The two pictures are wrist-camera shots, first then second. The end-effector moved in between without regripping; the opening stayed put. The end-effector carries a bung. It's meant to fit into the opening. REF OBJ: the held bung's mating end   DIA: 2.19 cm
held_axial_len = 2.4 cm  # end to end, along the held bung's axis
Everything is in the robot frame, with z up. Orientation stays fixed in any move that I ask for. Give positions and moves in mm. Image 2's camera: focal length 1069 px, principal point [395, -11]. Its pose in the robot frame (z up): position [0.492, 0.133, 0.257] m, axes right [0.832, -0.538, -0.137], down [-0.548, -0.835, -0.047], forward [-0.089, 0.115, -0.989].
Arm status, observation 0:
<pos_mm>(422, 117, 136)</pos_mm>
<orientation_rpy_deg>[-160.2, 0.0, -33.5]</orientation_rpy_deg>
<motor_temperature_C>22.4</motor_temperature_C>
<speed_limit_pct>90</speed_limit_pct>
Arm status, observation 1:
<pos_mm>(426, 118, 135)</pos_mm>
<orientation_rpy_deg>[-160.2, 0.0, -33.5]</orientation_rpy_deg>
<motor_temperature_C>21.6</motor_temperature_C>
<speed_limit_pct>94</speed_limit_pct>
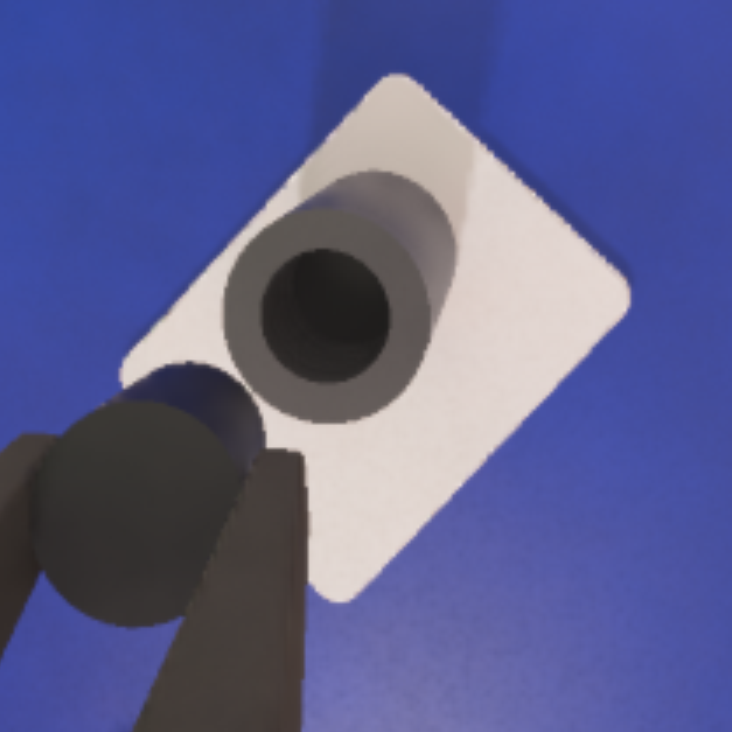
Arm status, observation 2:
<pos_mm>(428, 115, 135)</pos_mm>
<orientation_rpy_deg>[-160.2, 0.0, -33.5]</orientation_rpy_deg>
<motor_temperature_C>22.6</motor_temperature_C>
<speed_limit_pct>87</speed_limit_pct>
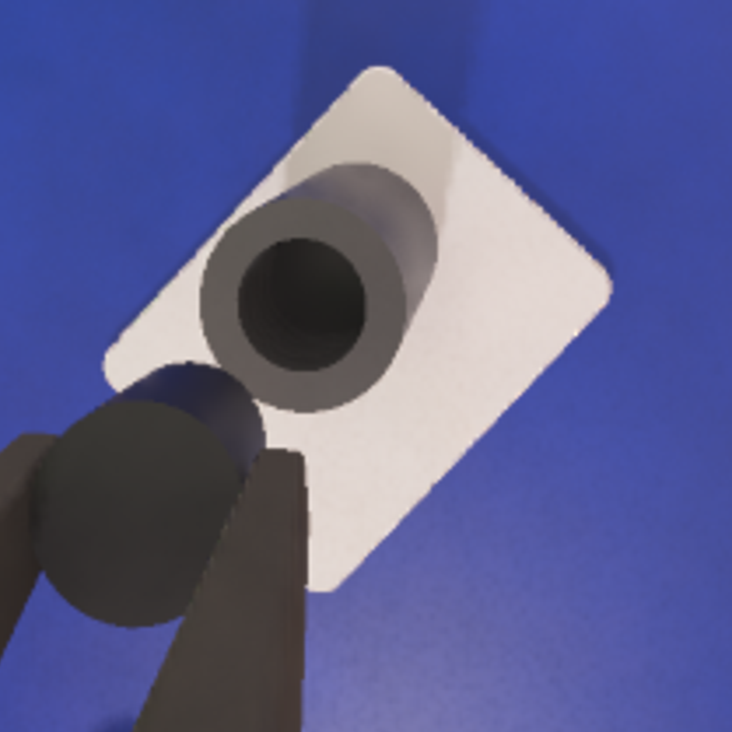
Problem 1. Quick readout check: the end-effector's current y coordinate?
115
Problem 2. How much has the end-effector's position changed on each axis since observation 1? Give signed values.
(2, -3, 0)
